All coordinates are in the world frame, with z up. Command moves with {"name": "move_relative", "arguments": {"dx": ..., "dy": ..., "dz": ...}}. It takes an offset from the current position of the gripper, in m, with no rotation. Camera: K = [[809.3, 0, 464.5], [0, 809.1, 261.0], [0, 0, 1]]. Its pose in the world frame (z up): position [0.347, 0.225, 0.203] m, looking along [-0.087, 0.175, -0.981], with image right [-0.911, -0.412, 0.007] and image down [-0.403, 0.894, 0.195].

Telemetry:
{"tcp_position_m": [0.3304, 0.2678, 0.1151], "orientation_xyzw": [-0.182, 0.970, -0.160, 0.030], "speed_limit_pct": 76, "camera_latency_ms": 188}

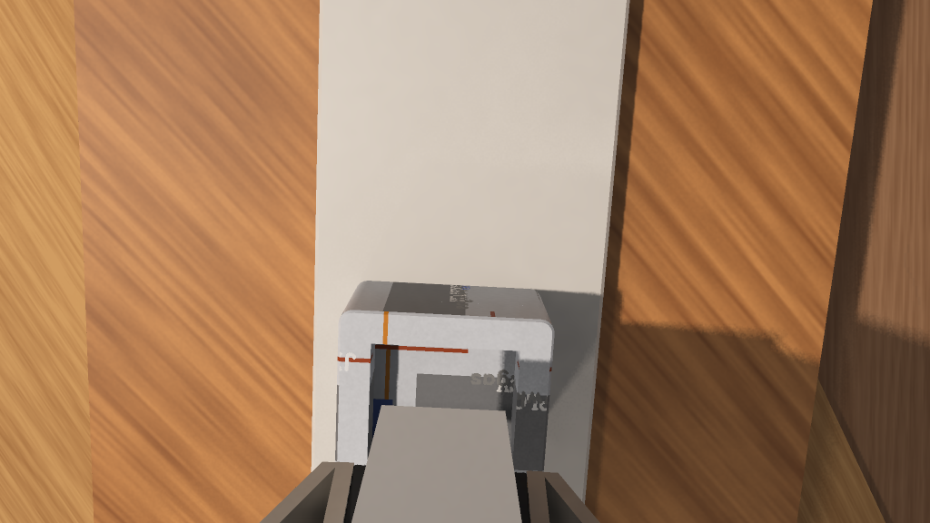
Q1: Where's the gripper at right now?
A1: [0.3304, 0.2678, 0.1151]
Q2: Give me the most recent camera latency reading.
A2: 188 ms
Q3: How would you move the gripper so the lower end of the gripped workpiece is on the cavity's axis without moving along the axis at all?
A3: {"name": "move_relative", "arguments": {"dx": -0.0010, "dy": 0.0029, "dz": 0.0000}}
